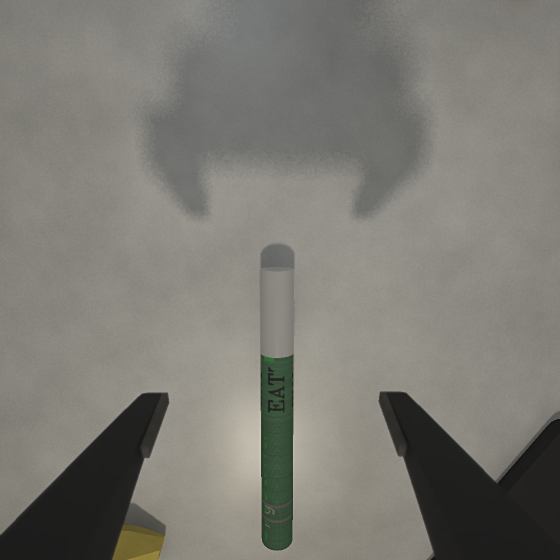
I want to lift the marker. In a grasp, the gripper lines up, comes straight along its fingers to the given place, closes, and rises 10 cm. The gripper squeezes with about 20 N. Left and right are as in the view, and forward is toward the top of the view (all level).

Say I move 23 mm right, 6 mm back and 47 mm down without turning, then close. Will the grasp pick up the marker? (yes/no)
no

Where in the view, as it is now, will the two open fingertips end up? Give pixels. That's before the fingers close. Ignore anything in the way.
(253, 359) and (402, 358)

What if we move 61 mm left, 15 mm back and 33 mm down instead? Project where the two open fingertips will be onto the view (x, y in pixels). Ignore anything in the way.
(34, 395) and (198, 394)

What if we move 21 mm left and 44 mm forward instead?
(88, 249) and (312, 249)
